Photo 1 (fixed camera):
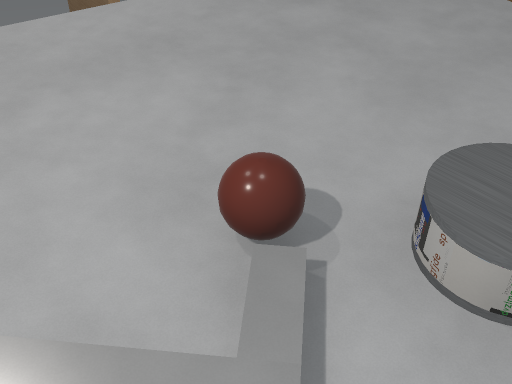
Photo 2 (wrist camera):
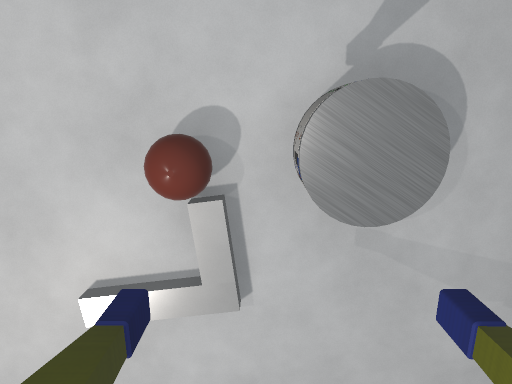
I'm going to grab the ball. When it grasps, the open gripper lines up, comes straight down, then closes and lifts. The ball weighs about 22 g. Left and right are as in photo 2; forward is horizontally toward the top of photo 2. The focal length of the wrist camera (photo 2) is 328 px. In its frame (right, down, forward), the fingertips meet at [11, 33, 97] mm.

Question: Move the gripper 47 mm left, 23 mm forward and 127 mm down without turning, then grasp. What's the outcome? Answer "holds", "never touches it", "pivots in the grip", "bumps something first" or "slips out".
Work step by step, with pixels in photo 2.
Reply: Open fingertips: [137, 162] and [266, 161]
Their height above the table: 7 mm
Way in: clear.
The fingers overlap it by 34 mm from their tips.
Width at the pads: 40 mm
Once gripped, the pads press on it head-on.
Weight: about 22 g
Center of mass: [179, 167], 1 mm horizontally from the middle of where it's gripped
The pads can hold that.
Answer: holds

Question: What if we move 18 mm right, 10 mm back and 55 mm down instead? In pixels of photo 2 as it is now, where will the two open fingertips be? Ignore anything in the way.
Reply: [228, 255] and [411, 255]

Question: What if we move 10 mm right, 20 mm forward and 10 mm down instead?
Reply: [185, 231] and [459, 231]

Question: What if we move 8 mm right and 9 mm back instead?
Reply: [177, 329] and [458, 330]

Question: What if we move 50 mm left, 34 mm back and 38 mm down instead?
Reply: [69, 322] and [263, 322]
